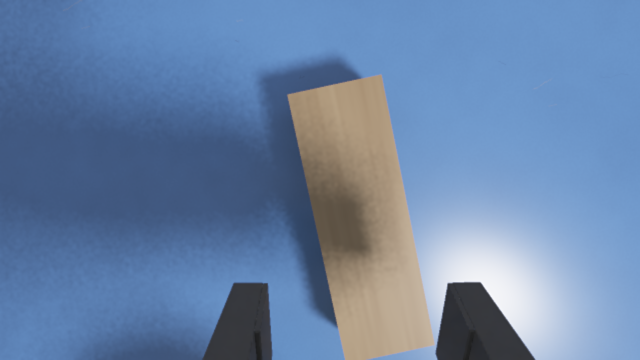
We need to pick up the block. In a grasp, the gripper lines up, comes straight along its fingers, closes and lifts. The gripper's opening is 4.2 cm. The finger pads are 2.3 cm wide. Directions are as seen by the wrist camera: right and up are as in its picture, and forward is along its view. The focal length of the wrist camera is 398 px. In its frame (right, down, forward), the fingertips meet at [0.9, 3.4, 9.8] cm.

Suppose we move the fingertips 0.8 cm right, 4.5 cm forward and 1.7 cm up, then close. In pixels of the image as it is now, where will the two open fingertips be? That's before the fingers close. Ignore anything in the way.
[307, 229] and [424, 229]

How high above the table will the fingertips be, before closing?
1.7 cm

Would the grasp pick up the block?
Yes
